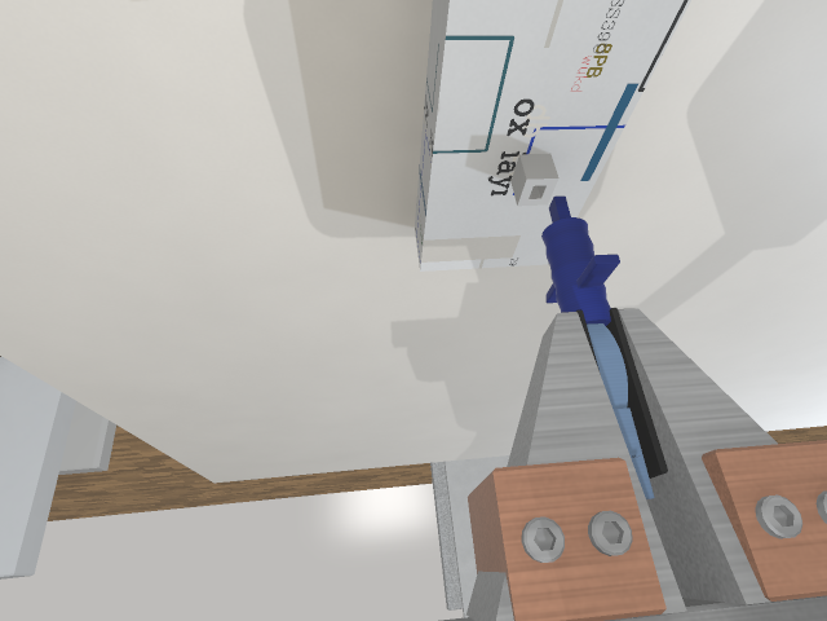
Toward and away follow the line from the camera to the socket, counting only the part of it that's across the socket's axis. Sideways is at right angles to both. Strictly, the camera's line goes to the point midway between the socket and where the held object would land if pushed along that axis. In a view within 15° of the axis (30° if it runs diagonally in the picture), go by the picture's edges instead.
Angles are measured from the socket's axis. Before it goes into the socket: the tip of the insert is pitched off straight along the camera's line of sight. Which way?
Toward the lens

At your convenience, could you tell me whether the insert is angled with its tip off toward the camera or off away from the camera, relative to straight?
Toward

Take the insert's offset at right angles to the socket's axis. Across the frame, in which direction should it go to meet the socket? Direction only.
left

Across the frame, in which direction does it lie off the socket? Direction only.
right

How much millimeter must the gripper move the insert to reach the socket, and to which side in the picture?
3 mm to the left

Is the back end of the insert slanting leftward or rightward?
It slants leftward.

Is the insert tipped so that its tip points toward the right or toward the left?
Its tip points toward the right.

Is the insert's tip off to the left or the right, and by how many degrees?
The right, 2°

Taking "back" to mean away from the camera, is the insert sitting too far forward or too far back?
too far forward

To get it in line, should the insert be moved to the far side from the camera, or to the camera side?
To the far side from the camera, 5 mm.
